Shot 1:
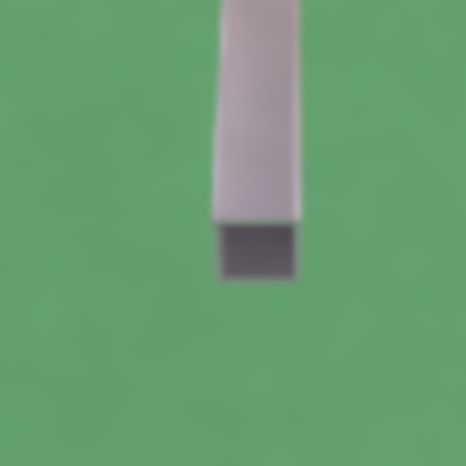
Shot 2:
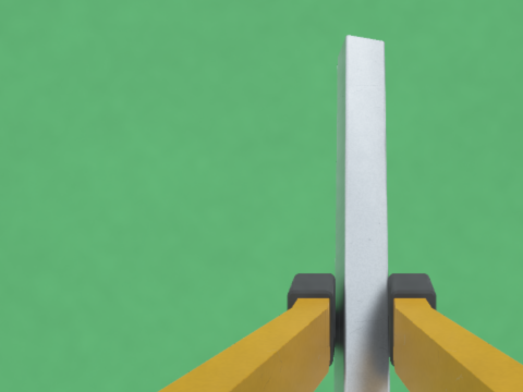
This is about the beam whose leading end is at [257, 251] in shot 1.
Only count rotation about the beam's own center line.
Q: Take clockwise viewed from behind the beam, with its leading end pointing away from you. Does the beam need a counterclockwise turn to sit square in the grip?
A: yes
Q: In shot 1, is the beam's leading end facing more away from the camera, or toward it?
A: toward
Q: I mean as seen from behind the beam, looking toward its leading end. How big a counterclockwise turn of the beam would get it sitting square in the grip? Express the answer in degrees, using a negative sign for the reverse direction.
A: 15
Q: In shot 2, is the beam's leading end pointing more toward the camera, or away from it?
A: away
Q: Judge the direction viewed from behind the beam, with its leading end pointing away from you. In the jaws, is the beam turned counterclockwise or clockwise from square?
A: clockwise
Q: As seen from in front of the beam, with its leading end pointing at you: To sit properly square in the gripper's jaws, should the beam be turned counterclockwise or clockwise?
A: clockwise
